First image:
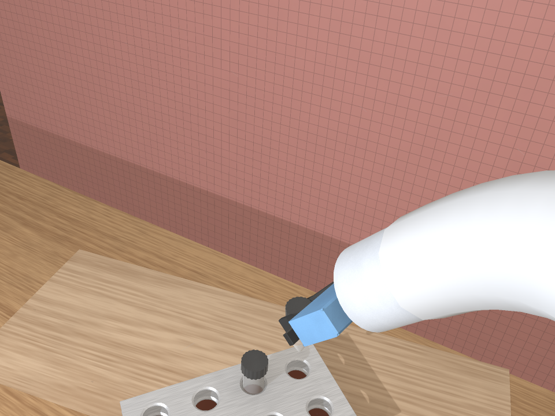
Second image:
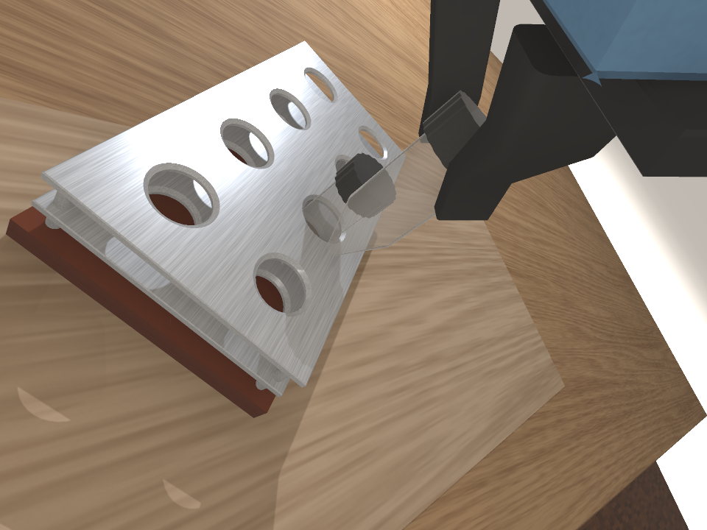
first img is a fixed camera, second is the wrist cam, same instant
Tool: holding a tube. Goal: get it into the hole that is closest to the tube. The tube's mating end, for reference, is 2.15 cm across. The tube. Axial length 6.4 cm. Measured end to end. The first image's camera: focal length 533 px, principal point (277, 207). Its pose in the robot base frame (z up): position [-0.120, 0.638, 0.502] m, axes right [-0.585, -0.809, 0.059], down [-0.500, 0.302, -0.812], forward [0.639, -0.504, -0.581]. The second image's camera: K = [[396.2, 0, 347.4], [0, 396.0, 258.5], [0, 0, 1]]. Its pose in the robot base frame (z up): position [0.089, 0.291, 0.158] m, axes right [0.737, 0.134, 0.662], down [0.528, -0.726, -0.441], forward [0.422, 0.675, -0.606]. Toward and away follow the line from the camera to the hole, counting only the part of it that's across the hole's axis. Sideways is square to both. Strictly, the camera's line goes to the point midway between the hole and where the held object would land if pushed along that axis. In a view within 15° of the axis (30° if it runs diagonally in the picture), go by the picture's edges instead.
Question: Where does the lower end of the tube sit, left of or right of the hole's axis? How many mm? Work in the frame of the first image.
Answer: Left, 0.6 mm

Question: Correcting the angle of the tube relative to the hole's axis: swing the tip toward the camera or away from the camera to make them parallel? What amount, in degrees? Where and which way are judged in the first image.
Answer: Toward, 3°

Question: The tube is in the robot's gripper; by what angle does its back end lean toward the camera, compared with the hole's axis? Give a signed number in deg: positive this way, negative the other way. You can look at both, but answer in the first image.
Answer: 3

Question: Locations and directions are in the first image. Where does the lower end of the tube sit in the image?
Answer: (299, 349)

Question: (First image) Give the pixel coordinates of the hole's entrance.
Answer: (298, 368)

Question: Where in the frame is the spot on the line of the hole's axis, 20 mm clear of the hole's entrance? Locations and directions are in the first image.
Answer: (299, 356)

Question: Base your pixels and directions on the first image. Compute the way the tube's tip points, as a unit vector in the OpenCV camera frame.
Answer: [0.03, 0.79, 0.61]

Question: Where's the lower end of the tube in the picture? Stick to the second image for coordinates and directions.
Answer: (332, 249)

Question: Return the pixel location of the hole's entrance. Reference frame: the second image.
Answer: (284, 283)

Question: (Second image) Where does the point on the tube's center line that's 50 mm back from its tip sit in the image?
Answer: (446, 162)

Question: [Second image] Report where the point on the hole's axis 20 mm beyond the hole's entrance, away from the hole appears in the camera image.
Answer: (314, 261)

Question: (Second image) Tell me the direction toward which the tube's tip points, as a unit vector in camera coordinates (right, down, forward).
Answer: [-0.69, 0.50, 0.53]

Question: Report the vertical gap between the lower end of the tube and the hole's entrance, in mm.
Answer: 30.1 mm

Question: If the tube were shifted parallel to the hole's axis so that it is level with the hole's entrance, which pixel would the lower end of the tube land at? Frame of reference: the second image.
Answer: (285, 283)

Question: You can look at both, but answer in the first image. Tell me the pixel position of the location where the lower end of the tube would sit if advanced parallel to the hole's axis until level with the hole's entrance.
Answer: (297, 368)
